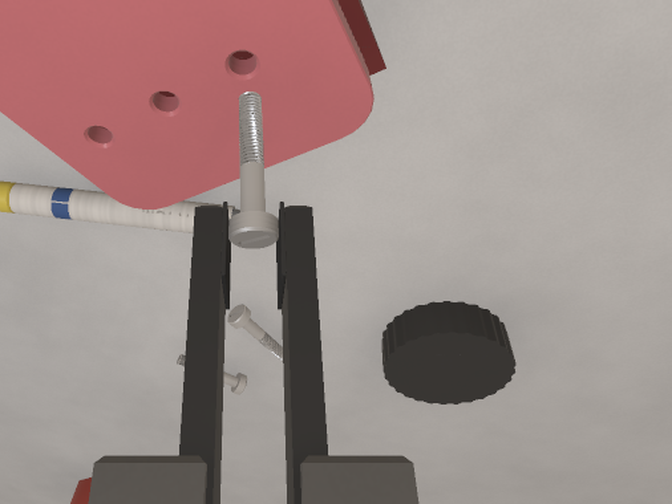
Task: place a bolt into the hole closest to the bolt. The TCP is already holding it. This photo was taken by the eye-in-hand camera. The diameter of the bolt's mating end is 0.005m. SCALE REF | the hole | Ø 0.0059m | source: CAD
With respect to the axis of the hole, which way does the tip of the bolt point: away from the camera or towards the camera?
Towards
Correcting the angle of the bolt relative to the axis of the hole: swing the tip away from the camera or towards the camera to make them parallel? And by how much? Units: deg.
Away, 10°
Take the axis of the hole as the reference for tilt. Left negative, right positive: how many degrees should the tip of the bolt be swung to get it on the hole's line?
2°
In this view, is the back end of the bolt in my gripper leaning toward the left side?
No
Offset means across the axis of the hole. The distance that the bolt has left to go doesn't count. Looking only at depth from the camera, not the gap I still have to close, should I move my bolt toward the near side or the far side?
Toward the near side.
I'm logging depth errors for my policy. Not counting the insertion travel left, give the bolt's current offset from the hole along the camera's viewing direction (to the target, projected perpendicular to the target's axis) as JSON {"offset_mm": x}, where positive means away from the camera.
{"offset_mm": 4.9}
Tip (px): (250, 98)
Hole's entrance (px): (242, 65)
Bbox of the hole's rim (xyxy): [228, 53, 256, 77]
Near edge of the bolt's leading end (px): (250, 90)
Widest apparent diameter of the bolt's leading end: 22 px
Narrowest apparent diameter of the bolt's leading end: 15 px
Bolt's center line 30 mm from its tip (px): (253, 225)
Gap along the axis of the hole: 4.4 mm
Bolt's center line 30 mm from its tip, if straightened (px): (249, 210)
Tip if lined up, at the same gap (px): (242, 79)
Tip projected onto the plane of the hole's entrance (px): (250, 85)
